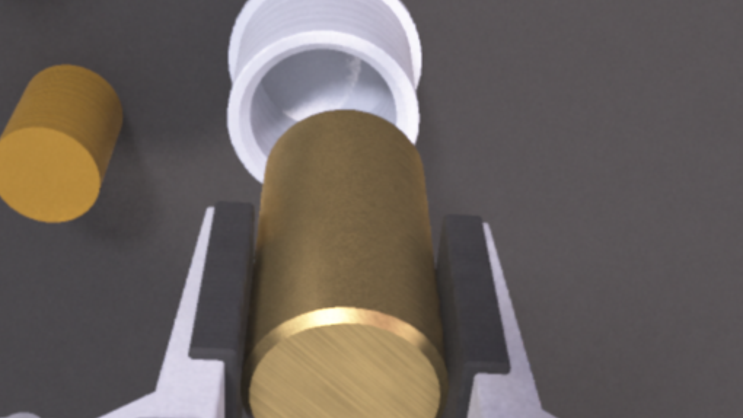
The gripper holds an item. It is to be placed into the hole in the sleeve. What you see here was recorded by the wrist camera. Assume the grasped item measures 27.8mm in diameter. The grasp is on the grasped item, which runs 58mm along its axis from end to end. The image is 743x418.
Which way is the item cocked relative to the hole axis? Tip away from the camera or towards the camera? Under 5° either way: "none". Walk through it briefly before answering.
If it were straight, the item would be seen about 30° from end-on
It's seen about 30° from end-on
Its tail end leans 30 - 30 = 0°
So: none
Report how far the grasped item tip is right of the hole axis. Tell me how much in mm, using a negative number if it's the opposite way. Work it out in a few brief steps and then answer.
Tip at (344, 178), hole at (323, 123)
Gap along the axis ≈ 24.2 mm
Pushed straight in, it lands at (343, 114)
Its miss has a component of 20.5 px right
Scale that way ≈ 5.21 px/mm
Offset = 20.5 / 5.21 = 3.9 mm
So: 3.9
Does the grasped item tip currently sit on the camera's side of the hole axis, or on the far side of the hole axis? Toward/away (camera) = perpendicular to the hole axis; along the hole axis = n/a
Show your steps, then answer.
Tip at (344, 178), hole at (323, 123)
Gap along the axis ≈ 24.2 mm
Pushed straight in, it lands at (343, 114)
Its miss has a component of 8.6 px towards the camera
Scale that way ≈ 4.73 px/mm
Offset = 8.6 / 4.73 = 1.8 mm
So: camera's side
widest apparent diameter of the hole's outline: 148 px
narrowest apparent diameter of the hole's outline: 133 px
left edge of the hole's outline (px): (249, 121)
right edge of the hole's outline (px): (397, 124)
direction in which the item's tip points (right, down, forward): [-0.01, -0.61, 0.80]
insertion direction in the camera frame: [-0.01, -0.61, 0.80]
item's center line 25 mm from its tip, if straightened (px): (344, 258)
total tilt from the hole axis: 0°
